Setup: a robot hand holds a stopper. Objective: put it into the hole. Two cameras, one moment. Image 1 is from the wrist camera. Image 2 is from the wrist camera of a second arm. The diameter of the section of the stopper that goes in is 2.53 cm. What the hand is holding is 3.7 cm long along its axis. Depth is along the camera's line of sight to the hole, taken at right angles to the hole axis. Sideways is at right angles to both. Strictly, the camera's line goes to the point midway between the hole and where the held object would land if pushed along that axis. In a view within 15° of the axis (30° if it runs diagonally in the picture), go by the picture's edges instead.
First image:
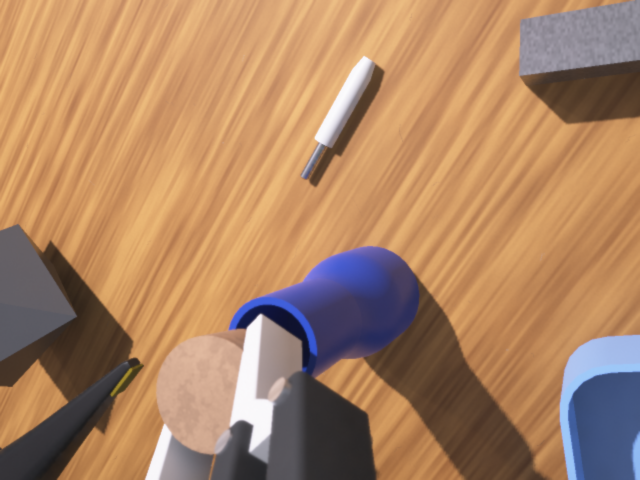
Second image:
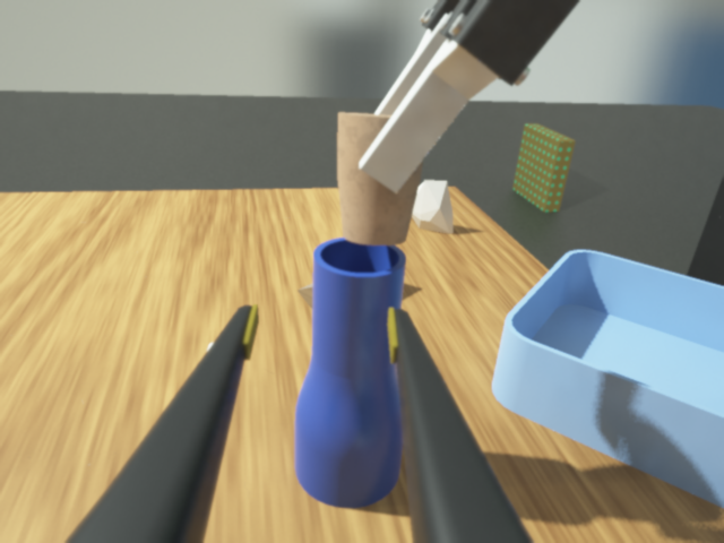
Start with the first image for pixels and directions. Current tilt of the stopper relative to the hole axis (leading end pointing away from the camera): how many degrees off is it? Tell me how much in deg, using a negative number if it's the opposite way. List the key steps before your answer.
Leading end at [267, 365]
30 mm back along its center line: [221, 388]
If it were straight, that would be at [207, 400]
The difference has a component of 16.5 px towards the camera
At about 3.41 px/mm, that's 16.5 / 3.41 = 4.8 mm
Its back end leans asin(4.8 / 30) = 9° that way, so its leading end points away from the camera
Answer: 9
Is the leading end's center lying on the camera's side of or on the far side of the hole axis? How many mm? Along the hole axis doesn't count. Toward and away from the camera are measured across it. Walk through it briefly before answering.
The first image: leading end at [267, 365], hole at [270, 347]
The second image: leading end at [374, 237], hole at [359, 255]
Let g be the gap along the axis, d the offset away from the first image's camera, and s the offset downward in the first image
s ≈ 4.3 mm
In the first image it looks 3.1 mm out along the axis: 0.53 g + 0.85 d - 0.02 s = 3.1
In the second image it looks 5.9 mm out along the axis: 0.9 g - 0.42 d - 0.09 s = 5.9
Solving: g = 6.8 mm, d = -0.5 mm
Answer: camera's side, 0.5 mm
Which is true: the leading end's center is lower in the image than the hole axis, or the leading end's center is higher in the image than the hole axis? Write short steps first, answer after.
Leading end at [267, 365], hole at [270, 347]
Gap along the axis ≈ 6.7 mm
Pushed straight in, it lands at [278, 359]
Its miss has a component of 14.7 px down in the image
Scale that way ≈ 3.42 px/mm
Offset = 14.7 / 3.42 = 4.3 mm
Answer: lower
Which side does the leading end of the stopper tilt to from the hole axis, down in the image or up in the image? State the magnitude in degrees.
down, 2 degrees
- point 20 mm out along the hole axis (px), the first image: [235, 365]
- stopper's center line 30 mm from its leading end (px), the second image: [381, 140]
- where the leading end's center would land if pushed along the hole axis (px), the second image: [373, 256]
